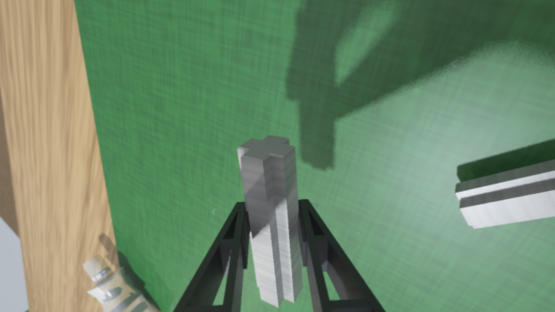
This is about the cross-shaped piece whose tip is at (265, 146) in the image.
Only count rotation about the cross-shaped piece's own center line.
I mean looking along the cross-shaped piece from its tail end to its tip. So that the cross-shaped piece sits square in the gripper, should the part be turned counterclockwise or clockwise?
Clockwise
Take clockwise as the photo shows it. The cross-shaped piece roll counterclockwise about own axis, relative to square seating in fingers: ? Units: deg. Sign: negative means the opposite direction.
-31
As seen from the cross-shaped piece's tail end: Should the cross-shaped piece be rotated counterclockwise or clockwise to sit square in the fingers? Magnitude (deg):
31° clockwise
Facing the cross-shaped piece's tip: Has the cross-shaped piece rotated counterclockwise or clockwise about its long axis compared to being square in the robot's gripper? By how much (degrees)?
31° clockwise
